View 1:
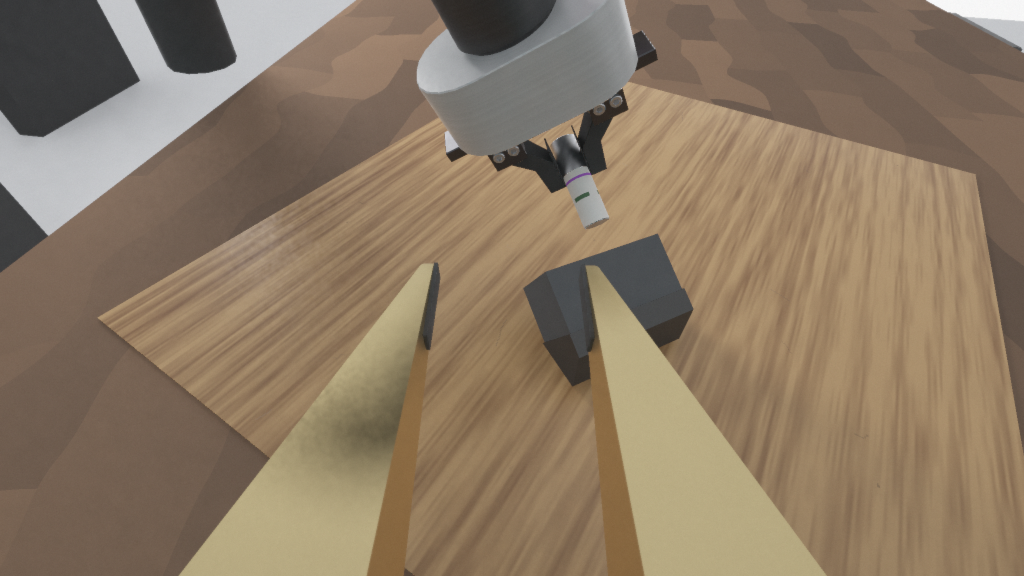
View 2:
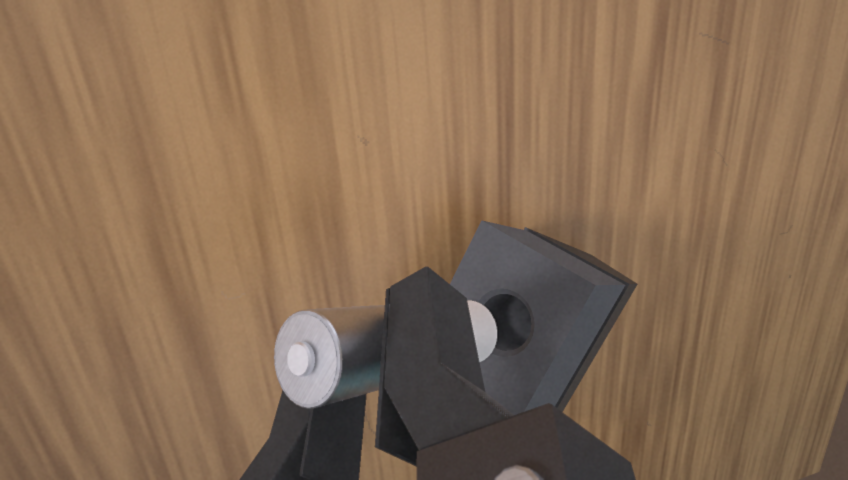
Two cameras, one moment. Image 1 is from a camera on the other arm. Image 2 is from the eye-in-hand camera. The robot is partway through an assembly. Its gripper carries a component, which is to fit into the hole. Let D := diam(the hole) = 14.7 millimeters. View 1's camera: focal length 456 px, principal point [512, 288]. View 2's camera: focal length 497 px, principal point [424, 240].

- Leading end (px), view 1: [597, 224]
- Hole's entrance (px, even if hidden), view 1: [610, 253]
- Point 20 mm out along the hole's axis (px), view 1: [596, 219]
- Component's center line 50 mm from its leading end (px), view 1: [561, 140]
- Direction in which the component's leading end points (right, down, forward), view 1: [0.36, 0.93, -0.11]
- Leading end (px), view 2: [469, 331]
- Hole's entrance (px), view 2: [502, 322]
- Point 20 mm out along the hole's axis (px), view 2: [464, 328]
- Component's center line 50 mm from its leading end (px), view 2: [304, 358]
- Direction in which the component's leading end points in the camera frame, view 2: [0.56, 0.07, 0.83]
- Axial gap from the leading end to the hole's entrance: 17.4 mm
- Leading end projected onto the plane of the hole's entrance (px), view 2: [501, 326]
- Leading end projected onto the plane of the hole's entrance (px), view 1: [609, 253]

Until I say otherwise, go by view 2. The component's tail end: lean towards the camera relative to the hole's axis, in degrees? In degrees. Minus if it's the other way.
0

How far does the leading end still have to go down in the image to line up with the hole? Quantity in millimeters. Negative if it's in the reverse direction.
-0.9

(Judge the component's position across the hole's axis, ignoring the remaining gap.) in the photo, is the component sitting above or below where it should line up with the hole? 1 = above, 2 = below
2

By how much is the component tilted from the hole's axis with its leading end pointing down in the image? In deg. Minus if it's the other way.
0

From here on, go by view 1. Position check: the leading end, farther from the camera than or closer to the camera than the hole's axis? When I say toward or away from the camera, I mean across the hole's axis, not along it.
Closer
